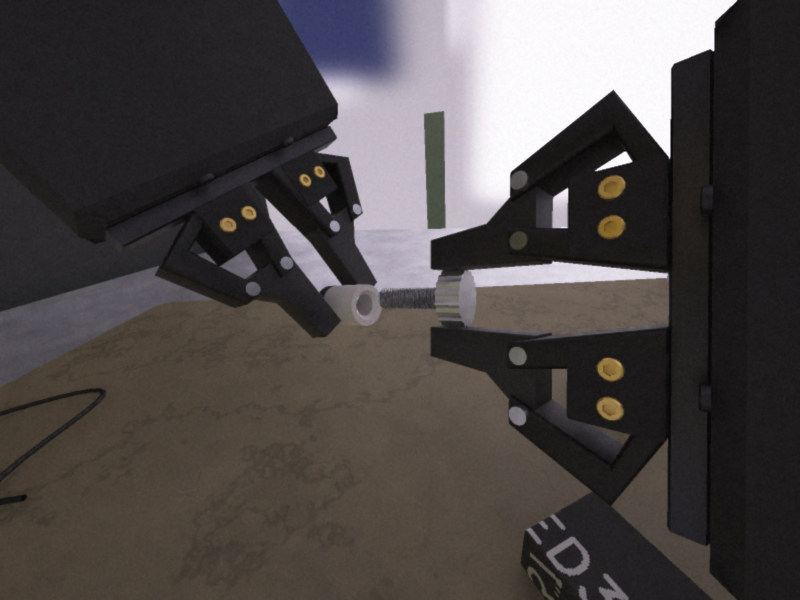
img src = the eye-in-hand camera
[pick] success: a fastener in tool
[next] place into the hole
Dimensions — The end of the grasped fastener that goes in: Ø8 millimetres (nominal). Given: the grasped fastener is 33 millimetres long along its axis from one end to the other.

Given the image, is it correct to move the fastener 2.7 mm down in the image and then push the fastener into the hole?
No. Swing the fastener's rear end 11 degrees towards the camera, pivoting on its leading end. Then make that move, and push it straight in.
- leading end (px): (383, 298)
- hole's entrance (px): (367, 305)
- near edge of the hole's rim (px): (359, 305)
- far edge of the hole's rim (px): (375, 305)
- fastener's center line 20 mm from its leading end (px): (431, 298)
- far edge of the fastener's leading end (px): (388, 298)
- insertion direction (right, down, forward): [-0.76, 0.00, 0.65]
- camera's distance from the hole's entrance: 12.5 cm
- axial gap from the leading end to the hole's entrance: 8.7 mm
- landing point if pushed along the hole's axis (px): (367, 298)
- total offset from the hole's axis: 2.7 mm
